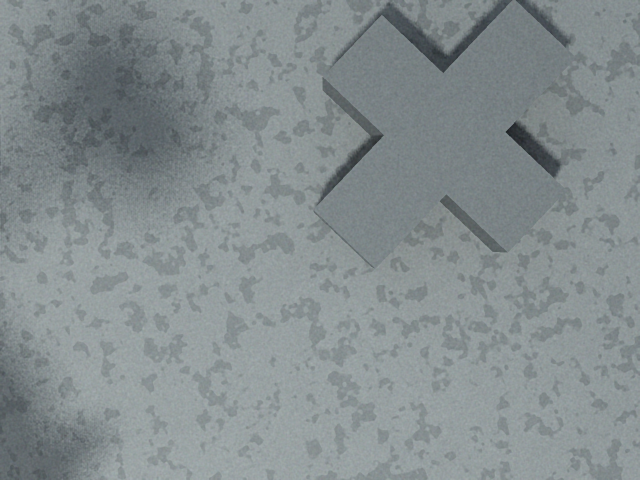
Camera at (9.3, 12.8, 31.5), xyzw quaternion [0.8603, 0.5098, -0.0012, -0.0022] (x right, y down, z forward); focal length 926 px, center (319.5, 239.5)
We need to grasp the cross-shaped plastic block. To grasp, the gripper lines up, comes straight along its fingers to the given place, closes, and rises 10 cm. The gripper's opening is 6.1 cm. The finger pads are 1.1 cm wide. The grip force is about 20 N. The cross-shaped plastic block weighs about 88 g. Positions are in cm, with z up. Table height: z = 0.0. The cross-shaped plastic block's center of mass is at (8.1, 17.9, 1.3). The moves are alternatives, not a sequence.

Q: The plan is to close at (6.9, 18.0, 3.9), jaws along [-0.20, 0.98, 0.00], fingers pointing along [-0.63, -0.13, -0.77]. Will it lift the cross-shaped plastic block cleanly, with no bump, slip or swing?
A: No

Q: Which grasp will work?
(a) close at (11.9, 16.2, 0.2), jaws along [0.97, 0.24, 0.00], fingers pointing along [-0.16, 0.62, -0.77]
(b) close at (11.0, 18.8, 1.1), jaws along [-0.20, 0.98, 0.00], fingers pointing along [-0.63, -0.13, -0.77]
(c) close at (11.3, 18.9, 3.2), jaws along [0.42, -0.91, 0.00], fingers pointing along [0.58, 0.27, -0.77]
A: (b)

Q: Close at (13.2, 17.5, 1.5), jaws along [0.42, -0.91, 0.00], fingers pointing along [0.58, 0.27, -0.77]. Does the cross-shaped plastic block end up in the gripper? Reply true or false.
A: false

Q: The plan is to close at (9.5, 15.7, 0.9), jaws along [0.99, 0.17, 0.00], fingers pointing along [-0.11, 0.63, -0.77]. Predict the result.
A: It's held firmly, and lifts cleanly.

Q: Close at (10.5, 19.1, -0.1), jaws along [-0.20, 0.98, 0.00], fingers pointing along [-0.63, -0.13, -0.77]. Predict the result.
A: A finger hits the table on the way in.
